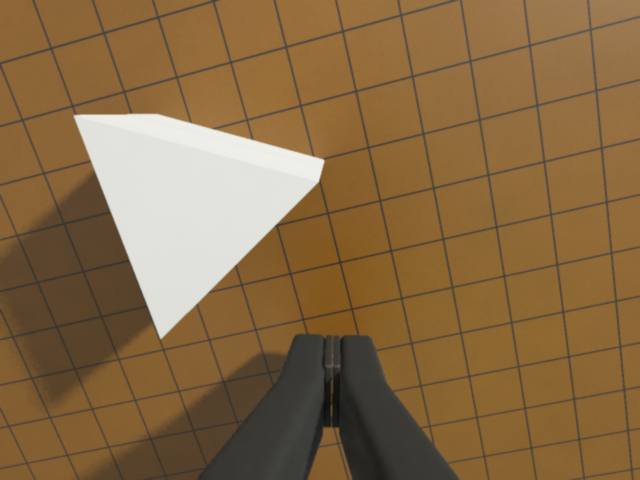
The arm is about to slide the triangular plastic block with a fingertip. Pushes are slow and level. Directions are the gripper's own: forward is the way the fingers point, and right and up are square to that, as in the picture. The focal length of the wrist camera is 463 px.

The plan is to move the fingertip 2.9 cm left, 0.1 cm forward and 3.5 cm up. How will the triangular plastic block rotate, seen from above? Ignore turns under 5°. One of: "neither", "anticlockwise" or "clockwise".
clockwise

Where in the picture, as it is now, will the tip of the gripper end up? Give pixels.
(216, 234)

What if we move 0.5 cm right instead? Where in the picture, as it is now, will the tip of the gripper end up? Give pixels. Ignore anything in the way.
(352, 364)
